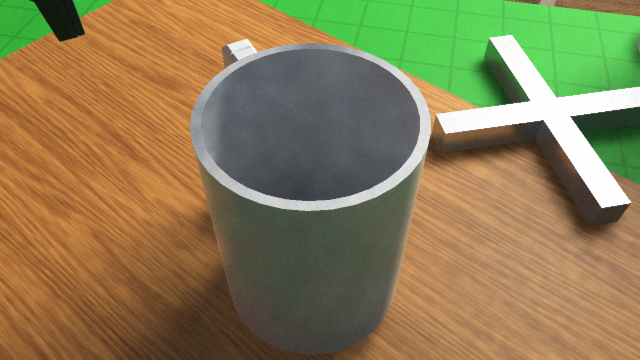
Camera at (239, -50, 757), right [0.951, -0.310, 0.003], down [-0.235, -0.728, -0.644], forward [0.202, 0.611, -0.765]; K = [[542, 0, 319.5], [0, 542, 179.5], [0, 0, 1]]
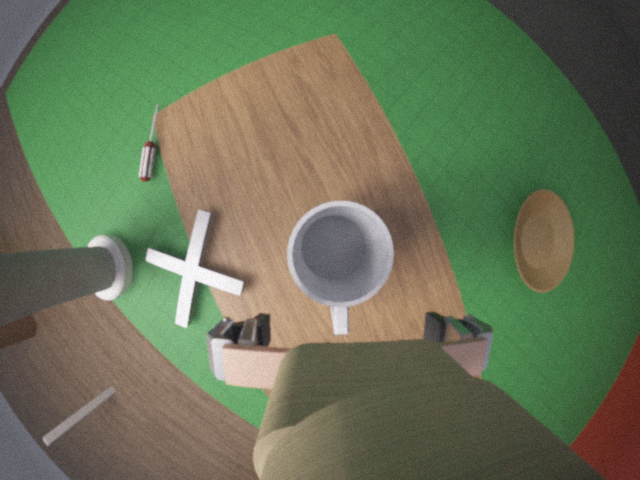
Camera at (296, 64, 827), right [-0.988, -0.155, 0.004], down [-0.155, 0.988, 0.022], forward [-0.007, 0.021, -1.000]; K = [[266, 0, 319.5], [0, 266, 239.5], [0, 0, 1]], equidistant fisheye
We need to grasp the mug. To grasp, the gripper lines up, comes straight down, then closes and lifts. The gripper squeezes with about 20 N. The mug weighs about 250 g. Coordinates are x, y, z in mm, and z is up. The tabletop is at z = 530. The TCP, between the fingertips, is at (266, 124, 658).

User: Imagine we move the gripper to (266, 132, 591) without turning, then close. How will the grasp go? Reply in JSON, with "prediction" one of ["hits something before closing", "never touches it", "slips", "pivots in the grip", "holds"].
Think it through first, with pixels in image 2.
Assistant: Open fingertips: (281, 311) and (395, 310)
Their height above the table: 61 mm
Way in: clear.
The fingers overlap it by 30 mm from their tips.
Width at the pads: 12 mm
Once gripped, the pads press on it head-on.
Weight: about 250 g
Center of mass: (336, 256), 52 mm horizontally from the middle of where it's gripped
The pads can hold that.
Answer: {"prediction": "holds"}

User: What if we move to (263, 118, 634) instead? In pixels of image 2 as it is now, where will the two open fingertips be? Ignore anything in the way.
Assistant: (280, 309) and (417, 308)

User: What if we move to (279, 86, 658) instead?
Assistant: (257, 269) and (417, 270)

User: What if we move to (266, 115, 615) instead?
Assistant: (281, 300) and (407, 299)

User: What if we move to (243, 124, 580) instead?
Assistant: (308, 303) and (415, 301)

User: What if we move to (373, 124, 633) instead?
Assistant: (156, 288) and (275, 296)

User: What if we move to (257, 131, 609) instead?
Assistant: (289, 317) and (410, 315)

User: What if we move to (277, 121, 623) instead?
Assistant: (265, 307) and (396, 307)

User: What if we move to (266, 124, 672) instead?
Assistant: (267, 334) and (431, 331)
